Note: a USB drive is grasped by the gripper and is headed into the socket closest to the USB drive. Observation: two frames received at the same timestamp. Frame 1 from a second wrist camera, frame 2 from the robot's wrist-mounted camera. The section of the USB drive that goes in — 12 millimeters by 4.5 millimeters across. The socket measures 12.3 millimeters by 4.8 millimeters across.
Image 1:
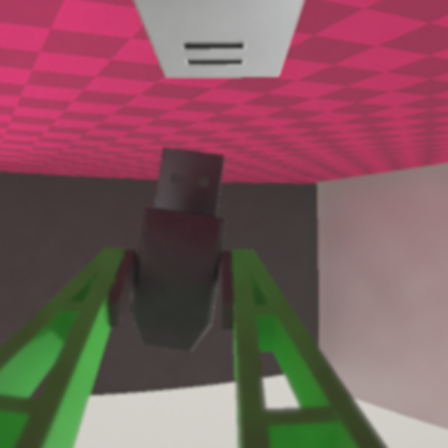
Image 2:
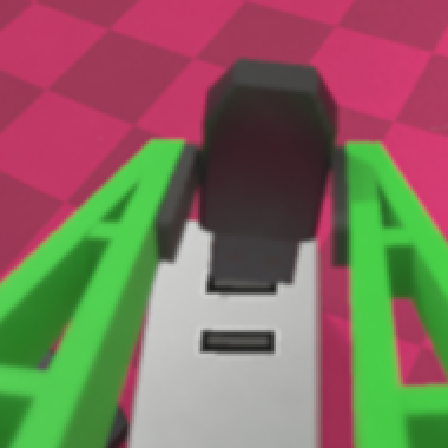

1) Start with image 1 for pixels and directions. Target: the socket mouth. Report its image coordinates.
(213, 45)
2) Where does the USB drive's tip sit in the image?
(194, 152)
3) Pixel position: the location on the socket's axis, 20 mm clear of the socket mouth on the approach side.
(214, 143)
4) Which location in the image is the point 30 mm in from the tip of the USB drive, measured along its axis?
(173, 305)
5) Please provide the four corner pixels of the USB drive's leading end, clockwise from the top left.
(162, 146), (224, 154), (224, 157), (164, 149)
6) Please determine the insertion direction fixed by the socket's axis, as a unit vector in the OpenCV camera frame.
[-0.01, -0.97, 0.23]
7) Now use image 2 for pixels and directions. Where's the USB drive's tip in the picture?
(251, 269)
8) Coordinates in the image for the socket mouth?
(237, 342)
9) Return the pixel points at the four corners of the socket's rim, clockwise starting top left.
(200, 329), (276, 330), (275, 355), (198, 353)
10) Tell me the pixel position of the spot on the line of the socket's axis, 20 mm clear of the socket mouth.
(226, 272)
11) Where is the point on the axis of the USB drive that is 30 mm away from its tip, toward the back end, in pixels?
(269, 124)
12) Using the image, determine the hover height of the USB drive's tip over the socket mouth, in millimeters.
22 mm
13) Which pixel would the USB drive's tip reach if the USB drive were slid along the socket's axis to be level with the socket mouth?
(261, 345)
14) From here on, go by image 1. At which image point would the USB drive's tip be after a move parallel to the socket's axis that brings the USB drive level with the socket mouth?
(194, 45)
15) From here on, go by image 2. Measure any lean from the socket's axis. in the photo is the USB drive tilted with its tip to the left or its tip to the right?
left
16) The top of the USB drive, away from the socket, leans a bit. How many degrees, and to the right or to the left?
7.8° to the right
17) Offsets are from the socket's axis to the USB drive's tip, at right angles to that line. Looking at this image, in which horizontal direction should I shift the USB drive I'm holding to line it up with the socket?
To the left.
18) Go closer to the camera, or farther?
Farther.
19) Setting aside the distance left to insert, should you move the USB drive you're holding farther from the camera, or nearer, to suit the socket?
Farther
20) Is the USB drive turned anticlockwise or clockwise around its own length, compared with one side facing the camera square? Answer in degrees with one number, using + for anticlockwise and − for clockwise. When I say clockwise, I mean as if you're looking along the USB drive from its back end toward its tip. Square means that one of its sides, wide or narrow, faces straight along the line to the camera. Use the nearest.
2.0
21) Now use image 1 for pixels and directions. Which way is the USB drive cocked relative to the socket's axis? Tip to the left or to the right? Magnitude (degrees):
Right, 7.9 degrees
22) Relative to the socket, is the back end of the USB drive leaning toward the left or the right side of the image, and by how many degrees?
Toward the left side, 7.9 degrees
